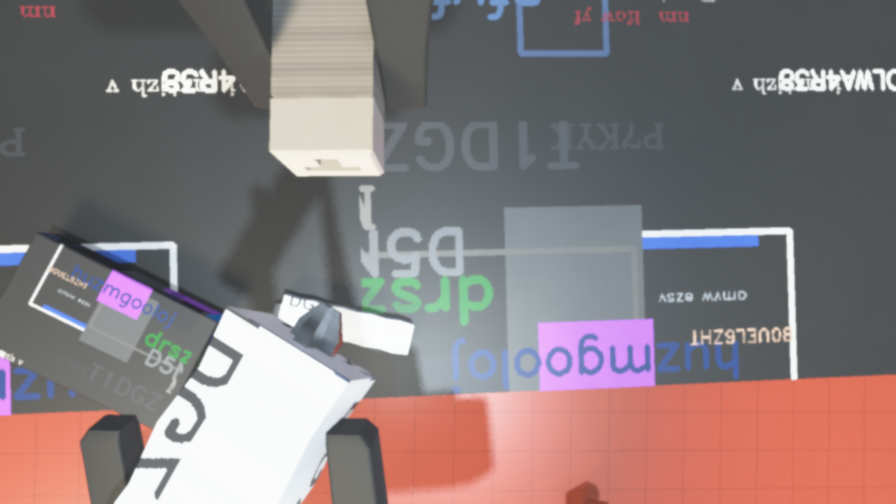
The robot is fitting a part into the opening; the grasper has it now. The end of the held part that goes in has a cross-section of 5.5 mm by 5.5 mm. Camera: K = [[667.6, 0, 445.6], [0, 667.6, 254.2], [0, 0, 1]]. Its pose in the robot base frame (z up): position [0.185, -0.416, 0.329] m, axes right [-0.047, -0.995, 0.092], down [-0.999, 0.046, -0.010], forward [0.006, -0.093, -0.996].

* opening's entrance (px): [330, 165]
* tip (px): [329, 306]
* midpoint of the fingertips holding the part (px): [227, 424]
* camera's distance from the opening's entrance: 7.6 cm
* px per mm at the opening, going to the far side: 2.1
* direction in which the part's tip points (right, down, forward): [0.50, -0.86, 0.08]
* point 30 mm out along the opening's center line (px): [326, 443]
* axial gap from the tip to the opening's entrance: 15.4 mm
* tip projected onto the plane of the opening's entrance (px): [331, 172]
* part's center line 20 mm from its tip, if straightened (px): [327, 488]
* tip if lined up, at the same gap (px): [328, 305]
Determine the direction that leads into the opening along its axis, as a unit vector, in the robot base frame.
[0.99, -0.05, -0.09]
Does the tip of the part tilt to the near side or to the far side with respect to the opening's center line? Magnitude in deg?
near side, 6.3°
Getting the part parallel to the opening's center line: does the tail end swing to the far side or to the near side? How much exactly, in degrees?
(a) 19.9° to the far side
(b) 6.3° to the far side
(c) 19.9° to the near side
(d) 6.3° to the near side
d
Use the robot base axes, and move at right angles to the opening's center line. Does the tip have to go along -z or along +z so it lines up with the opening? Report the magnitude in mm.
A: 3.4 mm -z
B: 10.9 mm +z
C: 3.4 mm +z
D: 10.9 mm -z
C
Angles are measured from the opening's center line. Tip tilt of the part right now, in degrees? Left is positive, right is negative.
-29.6°
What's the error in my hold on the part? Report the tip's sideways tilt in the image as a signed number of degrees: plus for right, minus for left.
29.6°
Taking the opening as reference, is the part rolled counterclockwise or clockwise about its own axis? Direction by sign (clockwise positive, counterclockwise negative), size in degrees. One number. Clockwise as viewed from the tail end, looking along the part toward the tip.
-6.2
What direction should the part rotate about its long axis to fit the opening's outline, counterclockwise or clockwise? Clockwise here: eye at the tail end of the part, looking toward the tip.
clockwise
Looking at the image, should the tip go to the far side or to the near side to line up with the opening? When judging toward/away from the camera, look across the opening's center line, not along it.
near side
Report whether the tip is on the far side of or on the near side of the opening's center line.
far side
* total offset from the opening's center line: 3.4 mm
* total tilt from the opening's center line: 30.2°
